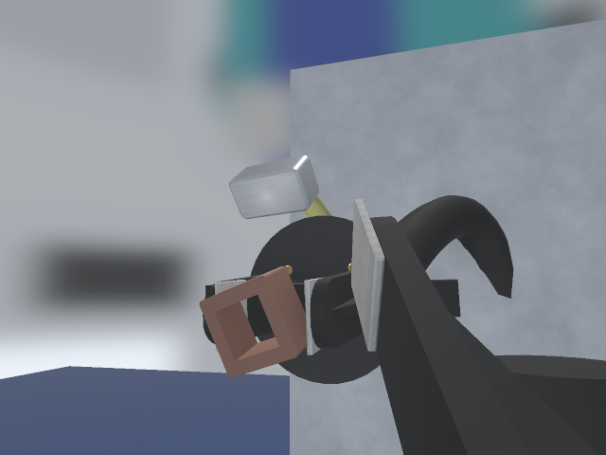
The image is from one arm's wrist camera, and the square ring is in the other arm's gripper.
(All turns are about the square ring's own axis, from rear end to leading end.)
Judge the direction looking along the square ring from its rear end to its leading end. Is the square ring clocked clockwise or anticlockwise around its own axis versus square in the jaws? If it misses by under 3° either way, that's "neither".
Clockwise

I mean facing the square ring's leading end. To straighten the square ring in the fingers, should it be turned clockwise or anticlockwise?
Clockwise

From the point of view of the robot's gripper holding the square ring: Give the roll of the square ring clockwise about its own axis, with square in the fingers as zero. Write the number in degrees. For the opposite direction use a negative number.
18.5
